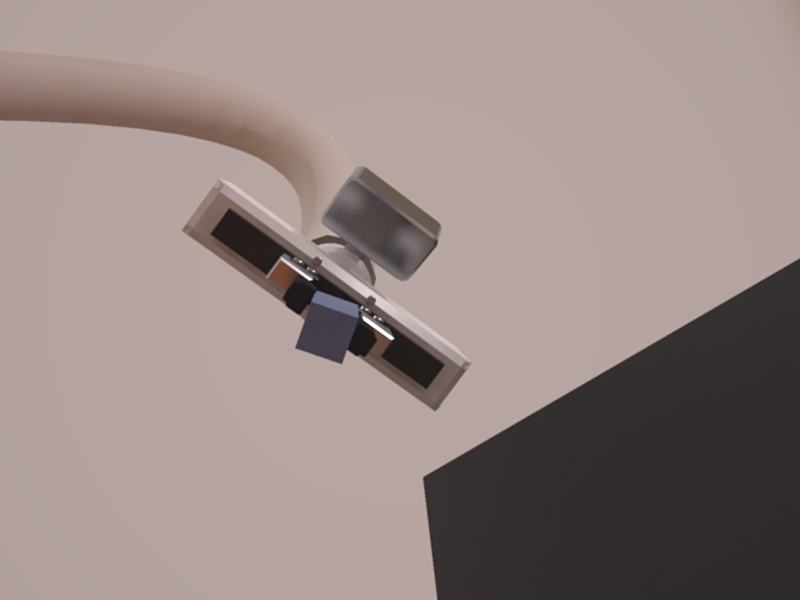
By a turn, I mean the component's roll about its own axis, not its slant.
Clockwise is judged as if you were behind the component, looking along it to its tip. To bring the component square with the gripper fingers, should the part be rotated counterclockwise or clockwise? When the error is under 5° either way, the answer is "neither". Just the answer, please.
counterclockwise
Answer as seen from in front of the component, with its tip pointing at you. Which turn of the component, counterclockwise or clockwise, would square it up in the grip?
clockwise
